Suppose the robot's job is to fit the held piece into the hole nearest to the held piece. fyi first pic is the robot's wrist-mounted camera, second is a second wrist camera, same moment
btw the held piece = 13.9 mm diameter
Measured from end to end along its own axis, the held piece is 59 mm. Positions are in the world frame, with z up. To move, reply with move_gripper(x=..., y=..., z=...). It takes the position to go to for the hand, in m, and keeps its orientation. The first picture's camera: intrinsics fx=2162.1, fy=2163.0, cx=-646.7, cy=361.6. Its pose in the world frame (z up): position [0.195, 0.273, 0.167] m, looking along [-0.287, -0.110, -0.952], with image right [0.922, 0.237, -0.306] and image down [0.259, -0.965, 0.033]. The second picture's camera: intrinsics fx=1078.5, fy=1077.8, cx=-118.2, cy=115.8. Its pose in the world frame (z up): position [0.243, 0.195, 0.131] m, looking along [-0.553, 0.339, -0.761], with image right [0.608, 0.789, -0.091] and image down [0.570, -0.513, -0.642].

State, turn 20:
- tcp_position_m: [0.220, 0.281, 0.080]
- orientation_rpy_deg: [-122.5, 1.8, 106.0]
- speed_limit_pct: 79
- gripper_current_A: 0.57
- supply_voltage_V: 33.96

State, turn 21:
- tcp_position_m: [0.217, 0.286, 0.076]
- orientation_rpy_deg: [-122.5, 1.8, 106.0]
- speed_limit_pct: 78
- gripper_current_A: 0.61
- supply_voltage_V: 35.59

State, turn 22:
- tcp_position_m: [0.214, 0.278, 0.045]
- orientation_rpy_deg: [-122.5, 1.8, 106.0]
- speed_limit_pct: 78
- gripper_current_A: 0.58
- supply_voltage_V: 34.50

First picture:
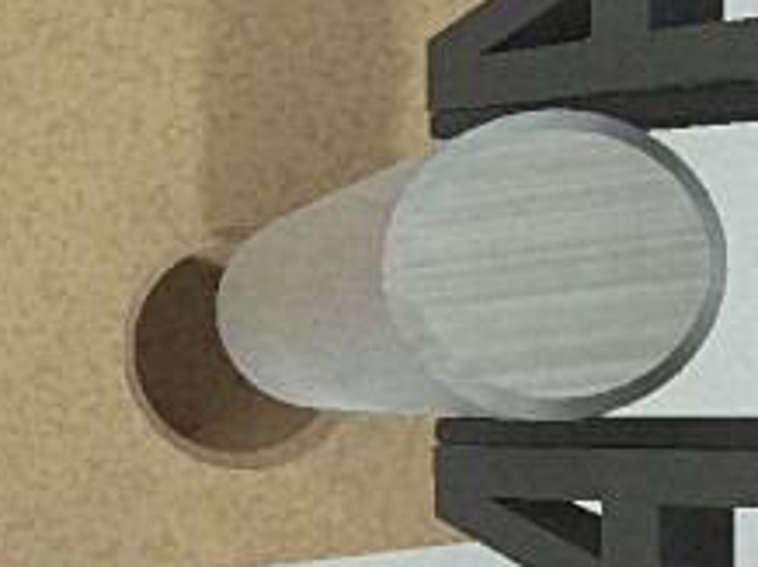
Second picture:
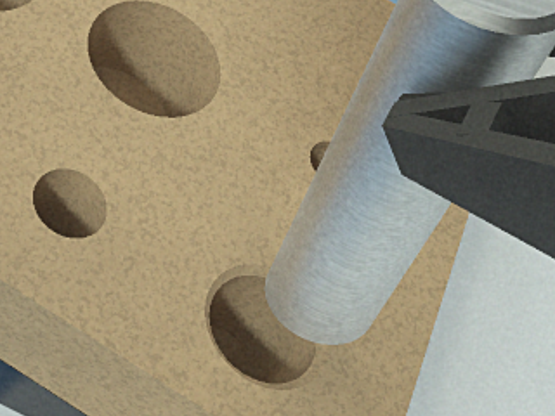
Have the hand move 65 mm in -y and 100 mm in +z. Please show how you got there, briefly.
Now at [0.214, 0.278, 0.045]
Move by [0.000, -0.065, 0.100]
x: 0.214 + 0.000 = 0.214
y: 0.278 - 0.065 = 0.213
z: 0.045 + 0.100 = 0.145
So: move_gripper(x=0.214, y=0.213, z=0.145)
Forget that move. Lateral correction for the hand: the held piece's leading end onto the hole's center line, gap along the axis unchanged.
move_gripper(x=0.213, y=0.275, z=0.046)
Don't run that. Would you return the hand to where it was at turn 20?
move_gripper(x=0.220, y=0.281, z=0.080)
